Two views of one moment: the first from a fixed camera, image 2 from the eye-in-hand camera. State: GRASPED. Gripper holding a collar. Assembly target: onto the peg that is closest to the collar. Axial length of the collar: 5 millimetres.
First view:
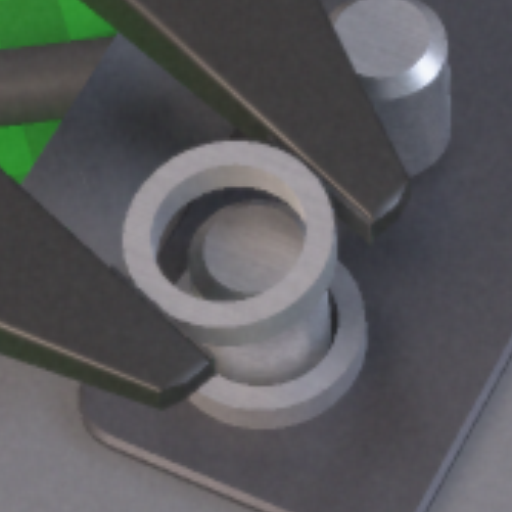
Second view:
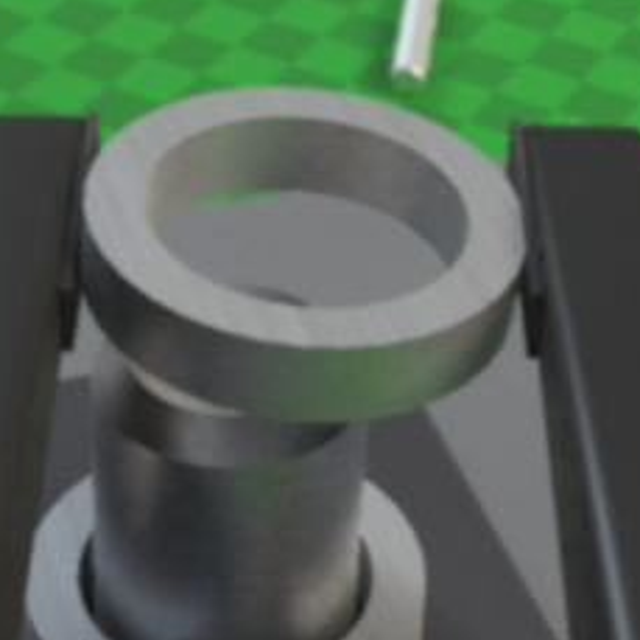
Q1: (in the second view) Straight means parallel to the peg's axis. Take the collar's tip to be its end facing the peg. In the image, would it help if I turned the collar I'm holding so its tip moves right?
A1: Yes

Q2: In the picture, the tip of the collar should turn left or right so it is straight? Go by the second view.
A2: right

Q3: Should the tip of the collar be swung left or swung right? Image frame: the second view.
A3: It should be swung right.

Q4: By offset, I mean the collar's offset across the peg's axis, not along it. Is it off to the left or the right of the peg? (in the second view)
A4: right

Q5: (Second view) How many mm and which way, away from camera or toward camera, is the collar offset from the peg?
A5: 0.7 mm away from the camera.
